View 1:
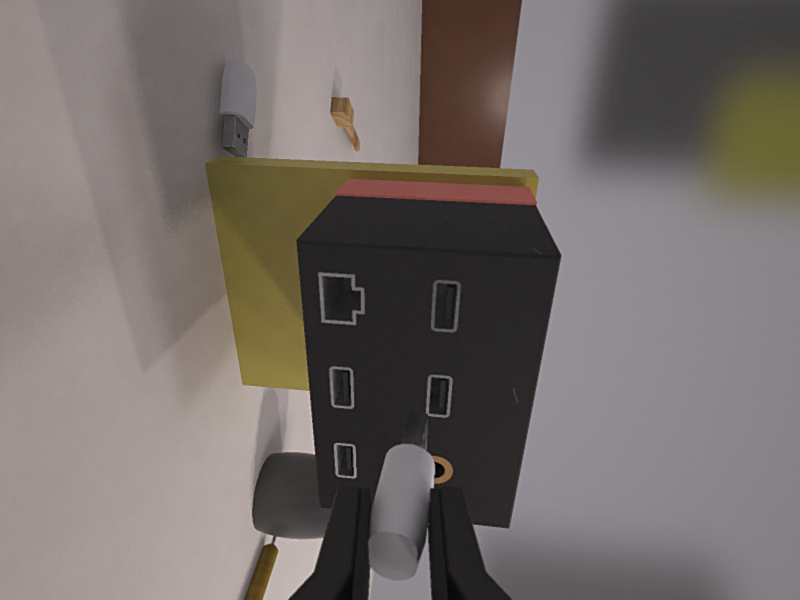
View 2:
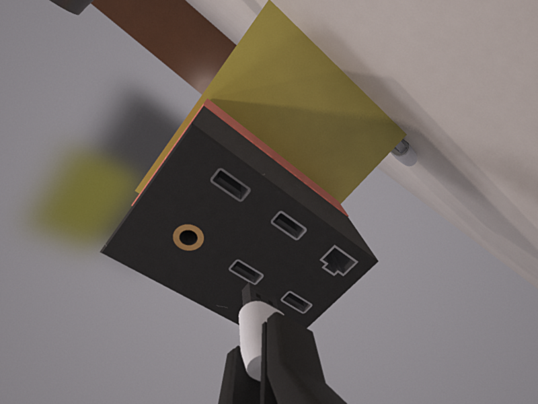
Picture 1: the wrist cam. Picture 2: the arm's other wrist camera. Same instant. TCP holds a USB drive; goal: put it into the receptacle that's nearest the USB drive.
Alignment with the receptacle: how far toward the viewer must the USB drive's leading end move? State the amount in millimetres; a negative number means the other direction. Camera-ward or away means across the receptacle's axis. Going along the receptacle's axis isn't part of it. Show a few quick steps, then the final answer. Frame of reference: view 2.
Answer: View 2: tip at (258, 293), receptacle at (246, 272)
View 1: tip at (418, 431), receptacle at (438, 396)
Let g be the gap along the axis, d the offset away from view 2's camera, and s the offset to the right in view 2
s ≈ 4.2 mm
In view 2 it looks 7.5 mm out along the axis: 0.6 g + 0.8 d - 0.02 s = 7.5
In view 1 it looks 8.5 mm out along the axis: 0.63 g - 0.51 d - 0.59 s = 8.5
Solving: g = 15.6 mm, d = -2.2 mm
Answer: -2.2
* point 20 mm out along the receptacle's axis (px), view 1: (435, 452)
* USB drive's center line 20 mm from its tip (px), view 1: (403, 501)
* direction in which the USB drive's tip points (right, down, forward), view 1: [0.17, -0.45, 0.87]
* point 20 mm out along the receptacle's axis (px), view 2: (247, 308)
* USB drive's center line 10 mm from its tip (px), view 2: (261, 312)
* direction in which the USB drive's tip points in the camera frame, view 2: [-0.13, -0.37, 0.92]
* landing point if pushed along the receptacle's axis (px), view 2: (256, 266)
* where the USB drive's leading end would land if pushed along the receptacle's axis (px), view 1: (422, 390)
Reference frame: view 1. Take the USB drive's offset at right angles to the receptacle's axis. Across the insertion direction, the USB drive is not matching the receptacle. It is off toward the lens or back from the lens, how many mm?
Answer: Toward the lens, 1.6 mm.
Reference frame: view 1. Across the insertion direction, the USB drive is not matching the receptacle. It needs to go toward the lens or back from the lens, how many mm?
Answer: Back from the lens, 1.6 mm.
